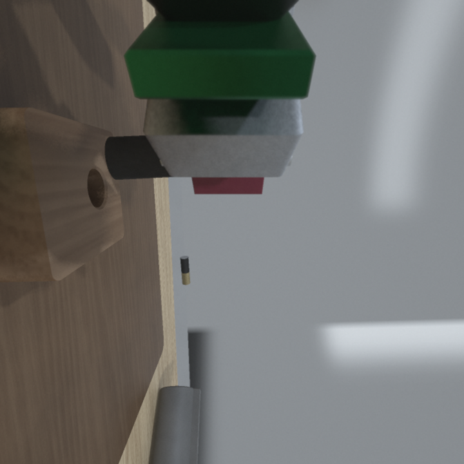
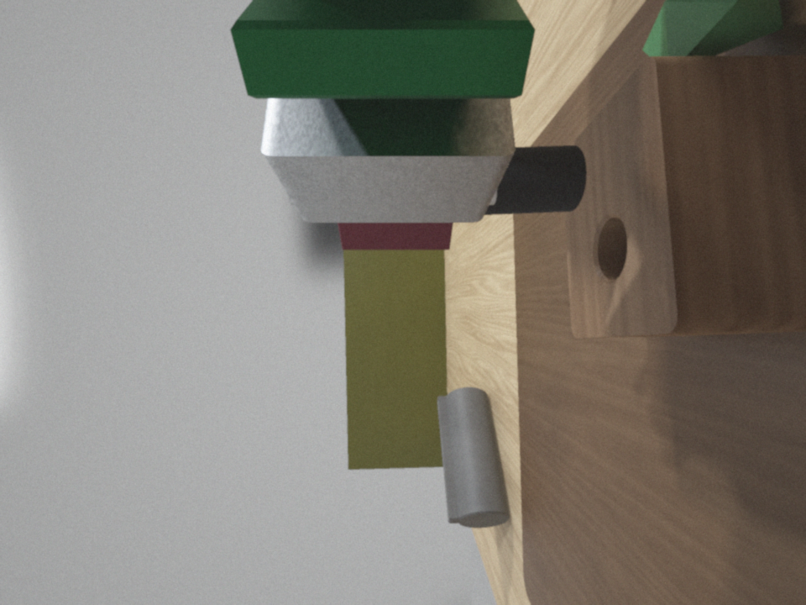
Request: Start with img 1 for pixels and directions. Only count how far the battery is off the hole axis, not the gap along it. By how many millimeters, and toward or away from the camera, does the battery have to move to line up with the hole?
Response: 13.9 mm away from the camera.
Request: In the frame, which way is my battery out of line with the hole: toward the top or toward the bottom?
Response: top
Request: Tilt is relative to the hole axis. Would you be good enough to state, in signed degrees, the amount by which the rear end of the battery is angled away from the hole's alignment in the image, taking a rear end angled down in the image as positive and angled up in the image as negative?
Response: -2°
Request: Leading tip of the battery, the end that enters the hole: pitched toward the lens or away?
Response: Toward the lens
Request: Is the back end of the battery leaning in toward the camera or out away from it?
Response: away
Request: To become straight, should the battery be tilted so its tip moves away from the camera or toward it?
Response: It should be tilted so its tip moves away from the camera.
